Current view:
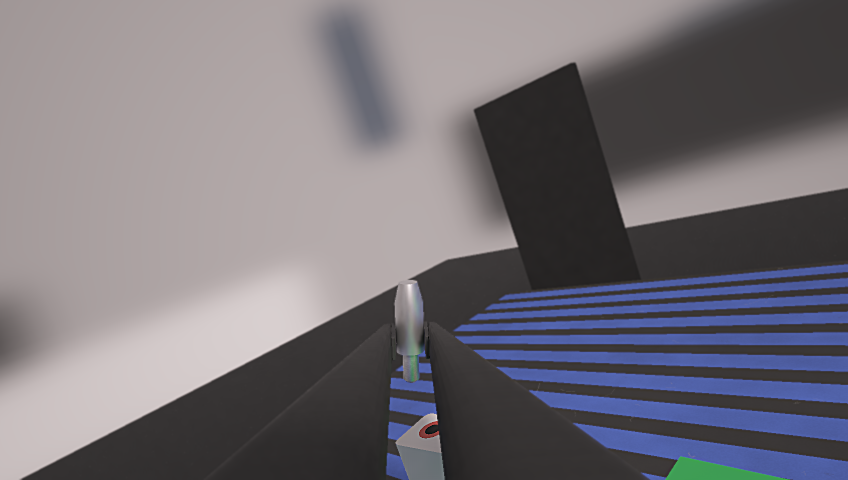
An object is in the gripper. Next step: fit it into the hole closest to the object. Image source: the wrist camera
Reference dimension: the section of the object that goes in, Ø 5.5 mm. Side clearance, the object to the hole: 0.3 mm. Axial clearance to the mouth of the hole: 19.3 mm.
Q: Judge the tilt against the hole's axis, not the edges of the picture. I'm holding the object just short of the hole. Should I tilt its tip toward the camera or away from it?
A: Toward the camera.
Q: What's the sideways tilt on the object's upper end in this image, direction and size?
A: Right, 16°
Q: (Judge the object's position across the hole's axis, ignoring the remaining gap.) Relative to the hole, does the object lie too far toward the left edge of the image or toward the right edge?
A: It lies too far toward the left edge.
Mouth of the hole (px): (432, 429)
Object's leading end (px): (411, 380)
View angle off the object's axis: 65°
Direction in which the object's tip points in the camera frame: [0.03, 0.99, 0.15]
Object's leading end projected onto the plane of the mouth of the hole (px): (429, 430)
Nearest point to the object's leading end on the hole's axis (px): (414, 379)
